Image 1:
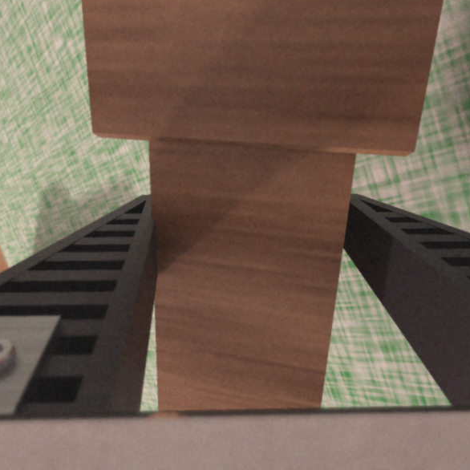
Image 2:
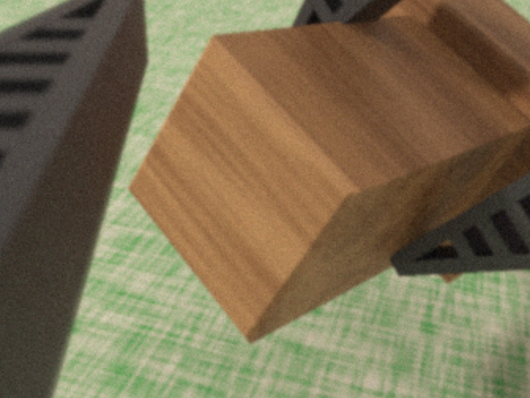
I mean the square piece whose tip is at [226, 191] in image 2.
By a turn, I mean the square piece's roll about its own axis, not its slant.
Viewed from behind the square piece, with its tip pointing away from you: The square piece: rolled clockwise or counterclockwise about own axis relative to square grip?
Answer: Clockwise
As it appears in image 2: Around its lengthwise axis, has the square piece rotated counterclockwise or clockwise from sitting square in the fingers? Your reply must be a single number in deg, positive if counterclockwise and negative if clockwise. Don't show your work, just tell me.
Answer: 17
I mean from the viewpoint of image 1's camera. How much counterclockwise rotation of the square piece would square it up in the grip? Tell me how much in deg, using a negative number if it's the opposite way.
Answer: 17
